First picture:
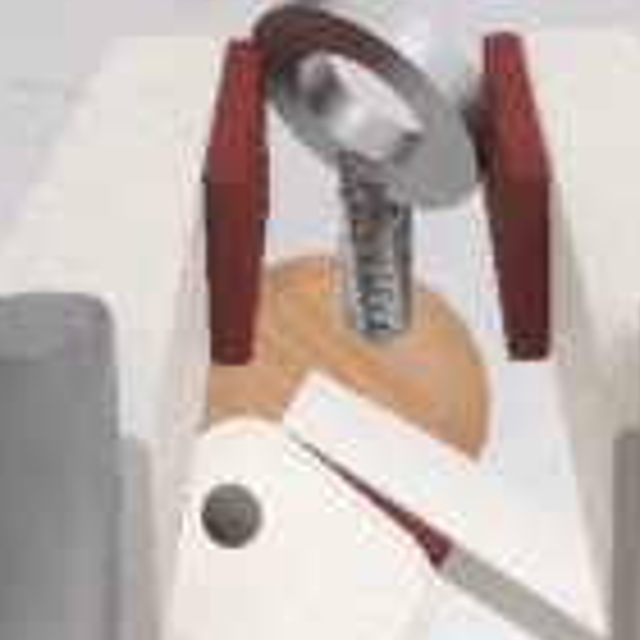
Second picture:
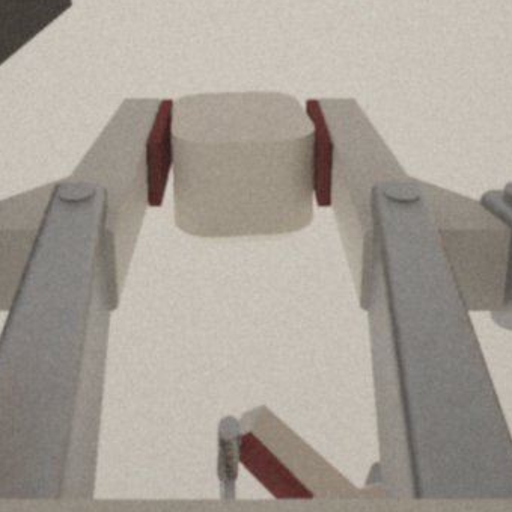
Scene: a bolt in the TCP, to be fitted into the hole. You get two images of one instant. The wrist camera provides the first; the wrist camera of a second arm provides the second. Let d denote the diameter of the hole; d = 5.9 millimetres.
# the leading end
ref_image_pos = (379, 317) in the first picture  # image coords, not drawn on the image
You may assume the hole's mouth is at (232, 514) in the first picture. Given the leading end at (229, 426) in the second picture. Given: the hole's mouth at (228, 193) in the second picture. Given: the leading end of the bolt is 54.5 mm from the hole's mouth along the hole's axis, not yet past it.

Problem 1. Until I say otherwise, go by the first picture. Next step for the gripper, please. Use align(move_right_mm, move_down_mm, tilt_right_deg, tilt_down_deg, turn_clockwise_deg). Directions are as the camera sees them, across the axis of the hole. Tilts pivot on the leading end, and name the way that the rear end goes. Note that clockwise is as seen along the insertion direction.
align(1.3, 1.1, 16, 12, 0)

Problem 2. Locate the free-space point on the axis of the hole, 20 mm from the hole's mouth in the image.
(282, 460)

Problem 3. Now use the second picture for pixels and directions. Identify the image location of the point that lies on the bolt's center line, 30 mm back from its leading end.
(226, 493)

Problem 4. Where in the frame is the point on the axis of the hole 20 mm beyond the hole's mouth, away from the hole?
(229, 285)

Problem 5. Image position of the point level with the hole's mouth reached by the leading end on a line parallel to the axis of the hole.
(226, 189)

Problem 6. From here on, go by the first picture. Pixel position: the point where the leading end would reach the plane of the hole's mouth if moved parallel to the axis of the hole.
(219, 501)
